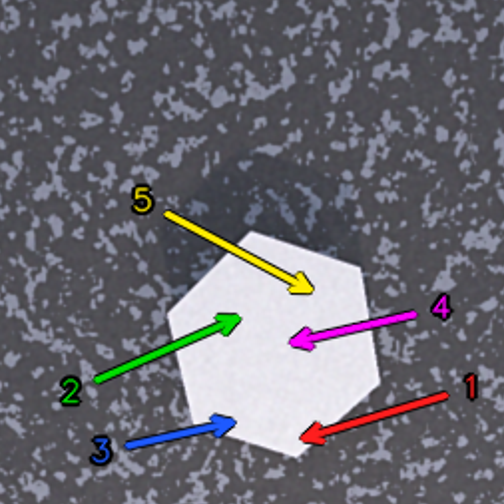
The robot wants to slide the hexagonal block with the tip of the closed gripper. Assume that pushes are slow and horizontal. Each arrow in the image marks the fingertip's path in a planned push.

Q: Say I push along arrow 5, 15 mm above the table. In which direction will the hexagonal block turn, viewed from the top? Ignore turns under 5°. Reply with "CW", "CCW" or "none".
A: CW
